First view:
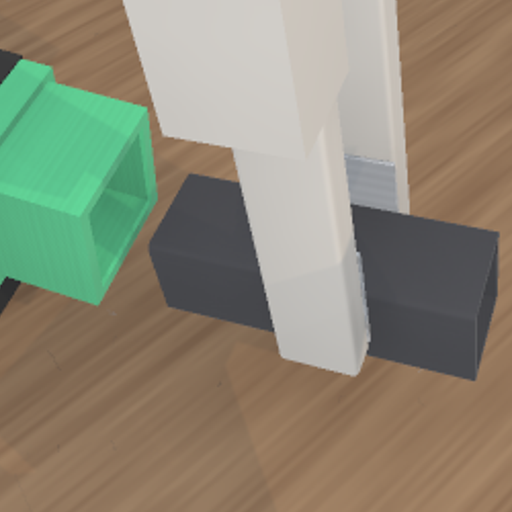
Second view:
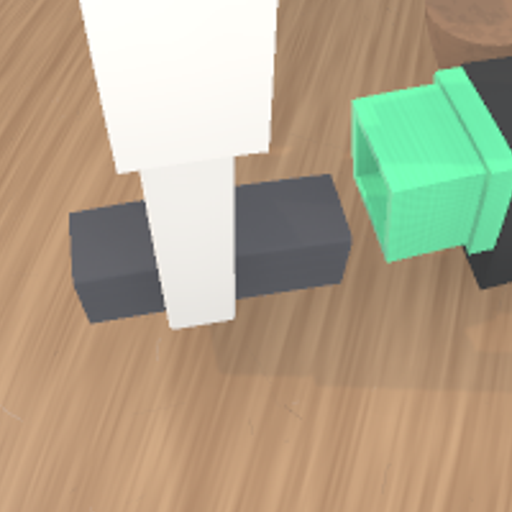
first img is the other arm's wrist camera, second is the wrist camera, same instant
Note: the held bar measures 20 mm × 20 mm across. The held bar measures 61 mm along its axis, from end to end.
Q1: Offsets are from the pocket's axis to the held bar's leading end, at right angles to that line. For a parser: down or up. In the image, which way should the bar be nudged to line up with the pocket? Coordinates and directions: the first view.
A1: up
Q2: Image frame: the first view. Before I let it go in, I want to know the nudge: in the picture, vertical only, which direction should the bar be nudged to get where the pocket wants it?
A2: Up
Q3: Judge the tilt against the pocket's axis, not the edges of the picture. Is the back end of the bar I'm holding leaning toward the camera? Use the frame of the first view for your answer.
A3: Yes.
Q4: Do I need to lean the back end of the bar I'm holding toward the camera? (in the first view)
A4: No.
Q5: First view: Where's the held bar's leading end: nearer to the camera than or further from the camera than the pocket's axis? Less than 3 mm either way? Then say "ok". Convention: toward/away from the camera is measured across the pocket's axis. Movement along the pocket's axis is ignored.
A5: further
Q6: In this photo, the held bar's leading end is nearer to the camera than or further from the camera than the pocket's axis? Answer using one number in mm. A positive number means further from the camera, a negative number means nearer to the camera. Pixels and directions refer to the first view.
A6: 10.6
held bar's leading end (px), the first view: (179, 240)
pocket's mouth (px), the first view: (122, 207)
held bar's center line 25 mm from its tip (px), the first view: (297, 265)
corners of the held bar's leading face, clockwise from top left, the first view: (190, 169), (208, 234), (168, 310), (146, 246)
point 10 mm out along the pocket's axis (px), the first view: (170, 221)
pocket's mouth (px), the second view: (370, 182)
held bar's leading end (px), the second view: (335, 229)
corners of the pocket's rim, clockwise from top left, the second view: (356, 119), (386, 190), (383, 244), (356, 176)
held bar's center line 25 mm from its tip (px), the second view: (232, 244)
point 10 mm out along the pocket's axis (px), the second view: (328, 192)
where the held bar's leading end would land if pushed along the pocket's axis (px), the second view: (373, 220)
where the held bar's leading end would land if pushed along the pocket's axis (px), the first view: (135, 226)
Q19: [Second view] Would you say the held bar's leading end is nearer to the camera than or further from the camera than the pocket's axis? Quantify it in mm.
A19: 6.7 mm further
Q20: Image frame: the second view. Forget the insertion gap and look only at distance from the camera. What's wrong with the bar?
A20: Too far from the camera.
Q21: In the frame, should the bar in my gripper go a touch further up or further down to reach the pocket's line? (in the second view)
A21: up
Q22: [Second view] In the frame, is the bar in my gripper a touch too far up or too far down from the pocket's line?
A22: down
